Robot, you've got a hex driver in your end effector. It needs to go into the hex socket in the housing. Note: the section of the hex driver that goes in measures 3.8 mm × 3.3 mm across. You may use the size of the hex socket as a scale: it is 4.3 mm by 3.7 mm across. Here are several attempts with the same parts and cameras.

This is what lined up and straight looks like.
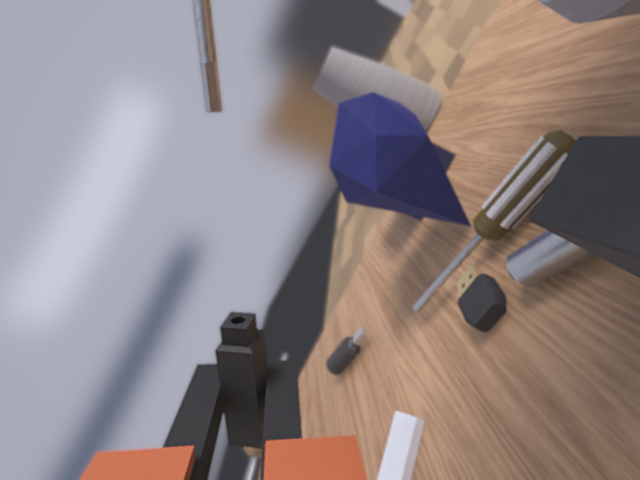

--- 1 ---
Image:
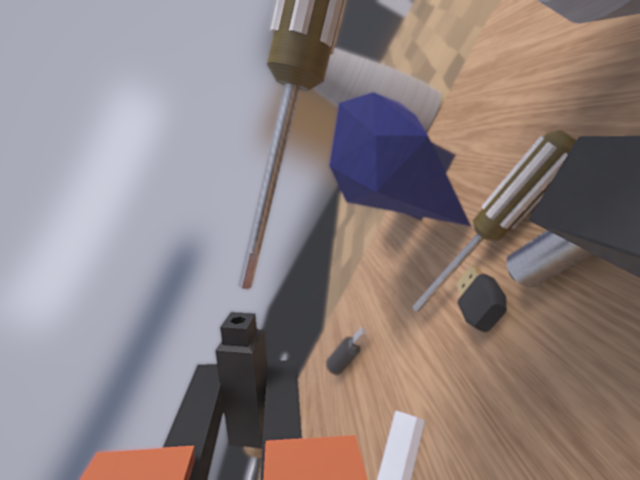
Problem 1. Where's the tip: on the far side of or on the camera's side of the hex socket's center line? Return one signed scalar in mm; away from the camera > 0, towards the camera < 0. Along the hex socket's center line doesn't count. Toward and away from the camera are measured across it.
1
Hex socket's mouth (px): (238, 319)
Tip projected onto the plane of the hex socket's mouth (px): (247, 316)

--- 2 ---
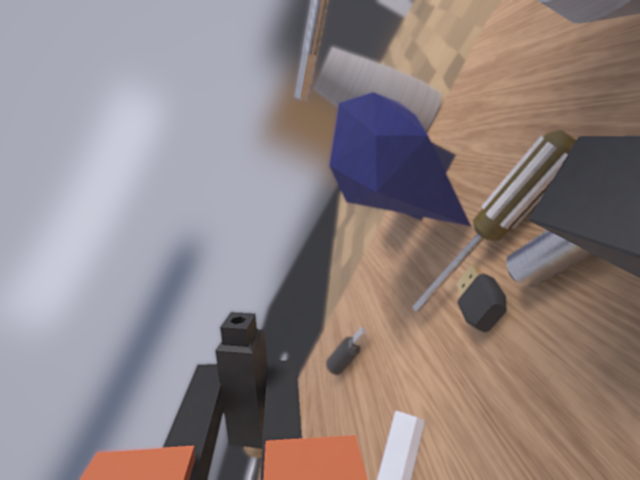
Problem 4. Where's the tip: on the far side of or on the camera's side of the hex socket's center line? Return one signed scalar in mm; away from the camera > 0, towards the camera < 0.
5
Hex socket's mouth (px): (238, 319)
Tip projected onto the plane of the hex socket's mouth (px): (310, 303)

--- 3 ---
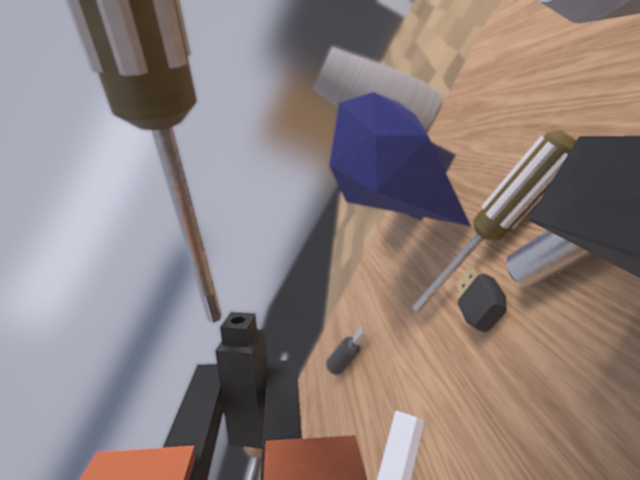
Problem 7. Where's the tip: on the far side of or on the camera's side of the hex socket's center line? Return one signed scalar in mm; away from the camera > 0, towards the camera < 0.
-2
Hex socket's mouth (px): (238, 319)
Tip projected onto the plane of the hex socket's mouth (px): (216, 326)
